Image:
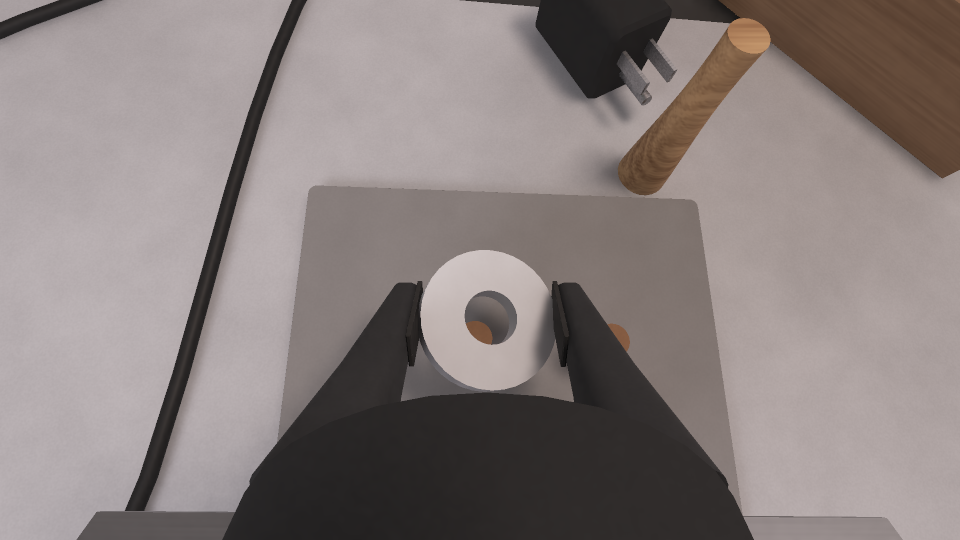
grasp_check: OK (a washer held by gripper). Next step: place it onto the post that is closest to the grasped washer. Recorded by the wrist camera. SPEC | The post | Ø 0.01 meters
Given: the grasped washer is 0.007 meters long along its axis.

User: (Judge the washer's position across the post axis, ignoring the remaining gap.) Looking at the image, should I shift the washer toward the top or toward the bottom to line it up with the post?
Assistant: Shift it toward the bottom of the image.
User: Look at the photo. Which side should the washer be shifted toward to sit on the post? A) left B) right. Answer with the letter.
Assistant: A
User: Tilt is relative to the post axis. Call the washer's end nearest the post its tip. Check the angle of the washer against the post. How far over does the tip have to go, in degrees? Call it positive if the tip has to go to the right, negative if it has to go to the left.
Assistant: +11.7°
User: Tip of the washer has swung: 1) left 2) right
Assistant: 1
